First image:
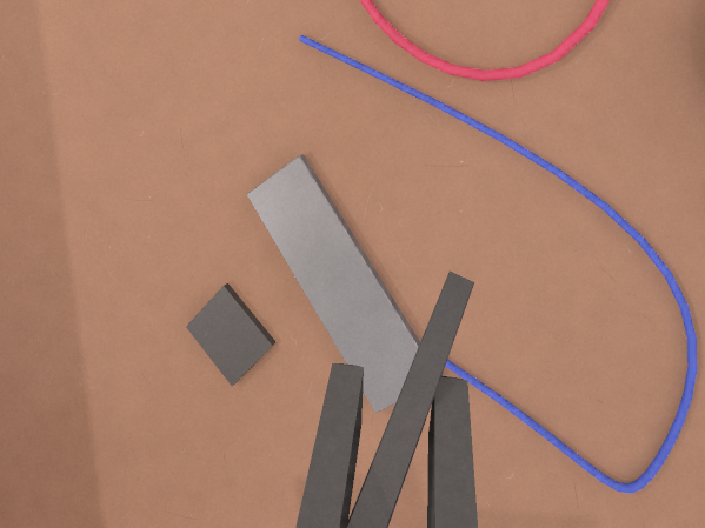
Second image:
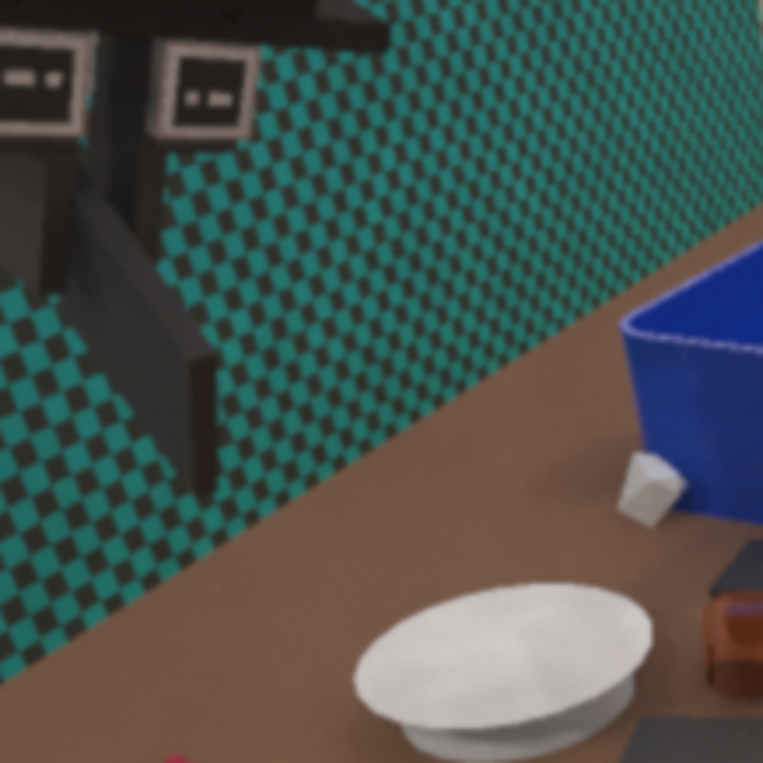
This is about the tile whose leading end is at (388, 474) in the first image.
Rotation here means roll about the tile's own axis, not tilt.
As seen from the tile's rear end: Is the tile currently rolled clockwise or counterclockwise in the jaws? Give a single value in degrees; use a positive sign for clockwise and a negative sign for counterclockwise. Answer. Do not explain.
19.0
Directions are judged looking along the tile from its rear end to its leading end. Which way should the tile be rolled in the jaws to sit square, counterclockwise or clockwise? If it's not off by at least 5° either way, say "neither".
Counterclockwise
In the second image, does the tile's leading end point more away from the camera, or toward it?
Toward
